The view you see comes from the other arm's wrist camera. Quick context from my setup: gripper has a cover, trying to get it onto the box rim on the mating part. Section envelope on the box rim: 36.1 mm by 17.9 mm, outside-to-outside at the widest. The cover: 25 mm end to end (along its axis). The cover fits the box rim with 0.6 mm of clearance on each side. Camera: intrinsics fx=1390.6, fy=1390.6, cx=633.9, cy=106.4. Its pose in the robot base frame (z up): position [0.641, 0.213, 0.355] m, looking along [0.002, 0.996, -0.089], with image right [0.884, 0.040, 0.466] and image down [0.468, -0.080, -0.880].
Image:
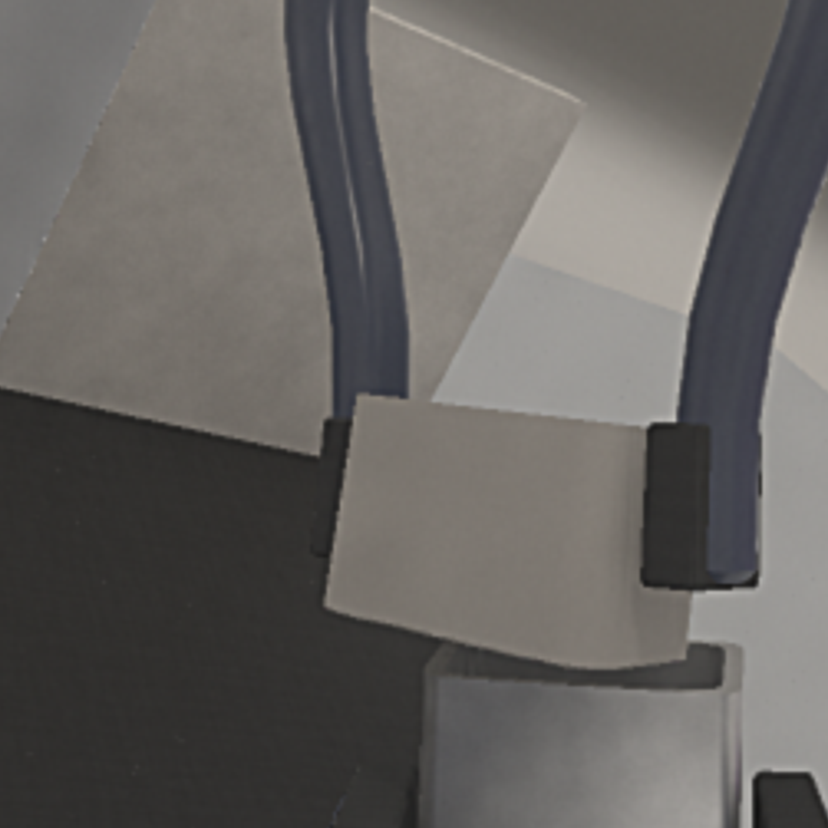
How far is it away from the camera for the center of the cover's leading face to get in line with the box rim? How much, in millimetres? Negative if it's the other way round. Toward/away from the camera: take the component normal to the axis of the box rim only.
-1

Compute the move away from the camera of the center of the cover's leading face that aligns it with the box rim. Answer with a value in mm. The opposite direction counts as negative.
-1

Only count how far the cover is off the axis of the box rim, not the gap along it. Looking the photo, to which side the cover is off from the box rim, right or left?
Left

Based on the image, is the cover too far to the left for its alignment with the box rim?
Yes

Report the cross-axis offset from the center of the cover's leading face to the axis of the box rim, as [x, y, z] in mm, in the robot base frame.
[9.3, -0.2, 4.7]

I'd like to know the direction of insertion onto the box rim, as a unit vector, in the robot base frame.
[0.44, -0.14, -0.89]

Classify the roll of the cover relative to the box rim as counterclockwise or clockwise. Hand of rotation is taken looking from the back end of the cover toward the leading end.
Clockwise

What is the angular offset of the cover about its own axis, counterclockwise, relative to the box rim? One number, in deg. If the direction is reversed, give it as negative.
-29

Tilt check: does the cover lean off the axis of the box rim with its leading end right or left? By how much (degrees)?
Left, 6°

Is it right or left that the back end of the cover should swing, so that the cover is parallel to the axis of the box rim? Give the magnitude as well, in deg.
Left, 6°

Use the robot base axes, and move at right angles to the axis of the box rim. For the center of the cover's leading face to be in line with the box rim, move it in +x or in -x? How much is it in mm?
+x, 9 mm

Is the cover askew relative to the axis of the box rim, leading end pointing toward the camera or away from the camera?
Toward

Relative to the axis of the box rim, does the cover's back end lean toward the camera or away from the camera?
Away

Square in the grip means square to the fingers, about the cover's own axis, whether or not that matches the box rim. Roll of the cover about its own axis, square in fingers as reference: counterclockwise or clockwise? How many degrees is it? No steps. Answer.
Counterclockwise, 1°

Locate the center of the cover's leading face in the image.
(501, 631)

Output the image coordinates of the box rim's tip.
(588, 658)

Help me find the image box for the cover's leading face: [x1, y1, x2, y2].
[304, 599, 703, 674]

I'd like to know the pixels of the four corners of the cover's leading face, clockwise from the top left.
(304, 605), (434, 599), (703, 658), (586, 674)

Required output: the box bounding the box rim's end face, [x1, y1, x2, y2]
[418, 626, 744, 696]

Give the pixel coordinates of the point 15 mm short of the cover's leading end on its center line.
(518, 500)

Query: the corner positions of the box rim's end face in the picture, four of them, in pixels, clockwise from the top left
(454, 626), (744, 643), (741, 696), (418, 676)

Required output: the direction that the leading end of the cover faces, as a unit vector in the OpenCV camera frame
[-0.11, 0.97, -0.22]

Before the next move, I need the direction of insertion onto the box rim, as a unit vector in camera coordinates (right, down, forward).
[-0.03, 1.00, -0.06]

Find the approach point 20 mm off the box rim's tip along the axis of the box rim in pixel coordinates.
(593, 485)

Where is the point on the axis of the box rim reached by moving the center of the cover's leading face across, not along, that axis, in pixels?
(589, 635)

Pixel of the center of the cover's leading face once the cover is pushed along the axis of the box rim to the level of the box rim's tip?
(500, 654)

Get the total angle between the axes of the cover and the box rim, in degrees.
11°
